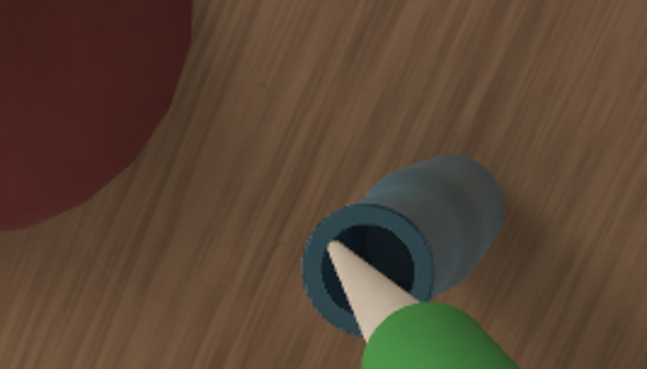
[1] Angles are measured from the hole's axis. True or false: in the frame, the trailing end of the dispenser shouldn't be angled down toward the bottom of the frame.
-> True
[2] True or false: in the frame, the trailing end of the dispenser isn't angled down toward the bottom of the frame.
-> False
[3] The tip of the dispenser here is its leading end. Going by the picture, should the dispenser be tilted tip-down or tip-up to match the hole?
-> tip-down
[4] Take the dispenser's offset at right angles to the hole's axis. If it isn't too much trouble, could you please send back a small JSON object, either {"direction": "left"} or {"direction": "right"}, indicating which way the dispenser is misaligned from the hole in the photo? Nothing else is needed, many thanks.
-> {"direction": "left"}
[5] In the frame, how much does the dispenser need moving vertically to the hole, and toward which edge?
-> 5 mm, toward the bottom edge
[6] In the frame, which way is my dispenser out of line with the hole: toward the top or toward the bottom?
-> top
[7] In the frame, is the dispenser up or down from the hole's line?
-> It's up from the line in the frame.
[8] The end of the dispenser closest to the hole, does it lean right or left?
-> It leans left.
